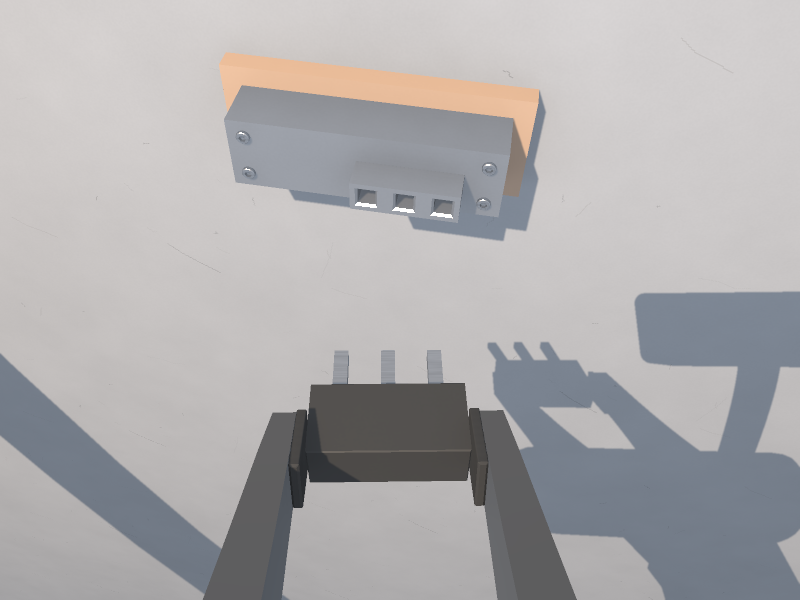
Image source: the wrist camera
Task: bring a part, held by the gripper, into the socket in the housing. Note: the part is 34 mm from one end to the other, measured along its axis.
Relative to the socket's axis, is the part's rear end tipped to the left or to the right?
right
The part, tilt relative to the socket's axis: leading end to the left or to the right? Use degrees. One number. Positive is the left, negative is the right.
9.2
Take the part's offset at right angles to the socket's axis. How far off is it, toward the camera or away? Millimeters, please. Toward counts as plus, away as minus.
-1.2 mm
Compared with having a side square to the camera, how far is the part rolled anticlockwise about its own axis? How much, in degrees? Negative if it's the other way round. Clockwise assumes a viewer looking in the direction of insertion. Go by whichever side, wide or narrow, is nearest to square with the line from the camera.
0.0
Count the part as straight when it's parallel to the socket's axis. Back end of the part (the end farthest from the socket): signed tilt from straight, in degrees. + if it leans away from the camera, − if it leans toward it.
-6.4°
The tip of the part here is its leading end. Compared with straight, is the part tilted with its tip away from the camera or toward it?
It's tilted with its tip away from the camera.
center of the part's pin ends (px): (387, 354)
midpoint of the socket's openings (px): (404, 203)
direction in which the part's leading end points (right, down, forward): [-0.02, -0.71, 0.70]
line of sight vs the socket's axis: 43.0 degrees
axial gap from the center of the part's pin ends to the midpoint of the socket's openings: 0.0562 m
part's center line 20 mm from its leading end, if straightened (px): (374, 420)
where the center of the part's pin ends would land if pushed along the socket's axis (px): (418, 209)
